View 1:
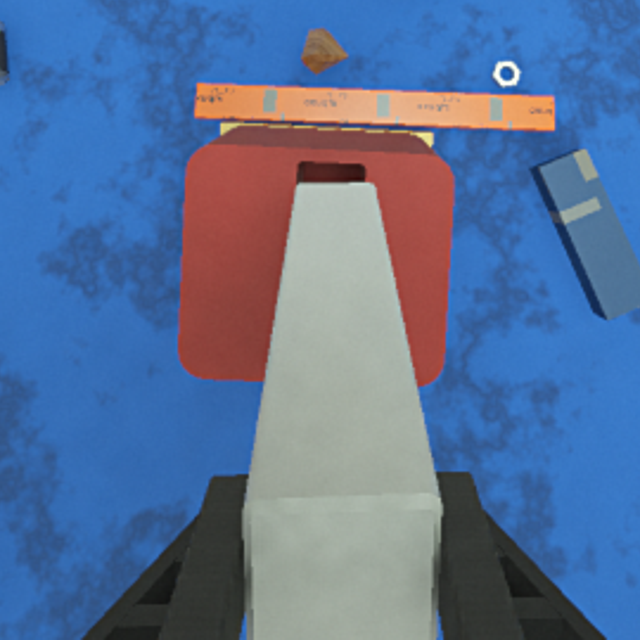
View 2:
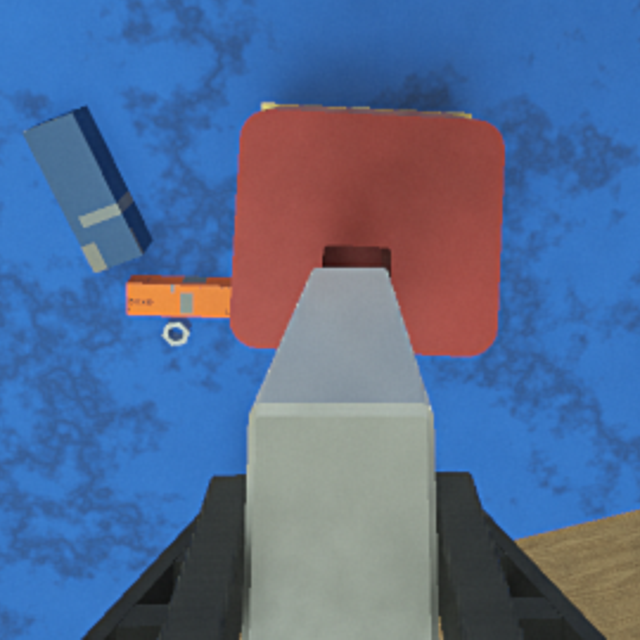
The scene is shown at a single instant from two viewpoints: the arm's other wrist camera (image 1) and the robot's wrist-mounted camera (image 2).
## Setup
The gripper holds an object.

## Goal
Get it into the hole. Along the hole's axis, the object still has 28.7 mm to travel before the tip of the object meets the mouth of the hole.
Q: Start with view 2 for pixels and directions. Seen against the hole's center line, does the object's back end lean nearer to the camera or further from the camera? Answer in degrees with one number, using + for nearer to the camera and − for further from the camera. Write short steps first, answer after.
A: If it were straight, the object would be seen about 22° from end-on
It's seen about 14° from end-on
Its back end leans 22 - 14 = 8° nearer to the camera, so its tip points further from the camera
Answer: 8
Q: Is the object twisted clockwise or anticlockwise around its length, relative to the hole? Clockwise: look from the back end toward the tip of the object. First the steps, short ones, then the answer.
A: Across its tip, its midline runs from (314, 322) to (385, 322)
Matched to the hole, that would run from (314, 320) to (384, 323)
So it's rolled about 3° anticlockwise
Answer: anticlockwise
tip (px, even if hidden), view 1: (335, 231)
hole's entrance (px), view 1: (329, 208)
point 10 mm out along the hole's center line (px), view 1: (328, 215)
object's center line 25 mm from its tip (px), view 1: (336, 269)
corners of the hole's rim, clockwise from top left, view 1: (297, 160), (366, 164), (361, 255), (292, 252)
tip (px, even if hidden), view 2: (349, 322)
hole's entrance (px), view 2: (355, 292)
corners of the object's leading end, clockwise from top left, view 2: (314, 271), (384, 271), (385, 374), (313, 374)
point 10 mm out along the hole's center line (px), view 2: (356, 302)
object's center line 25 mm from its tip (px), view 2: (348, 344)
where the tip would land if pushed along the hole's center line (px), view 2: (348, 291)
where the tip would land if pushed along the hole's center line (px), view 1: (336, 208)
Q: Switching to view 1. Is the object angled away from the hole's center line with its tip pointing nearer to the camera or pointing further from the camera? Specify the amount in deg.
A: 8 degrees nearer
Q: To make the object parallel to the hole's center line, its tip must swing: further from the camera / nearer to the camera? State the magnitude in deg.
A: 8 degrees further
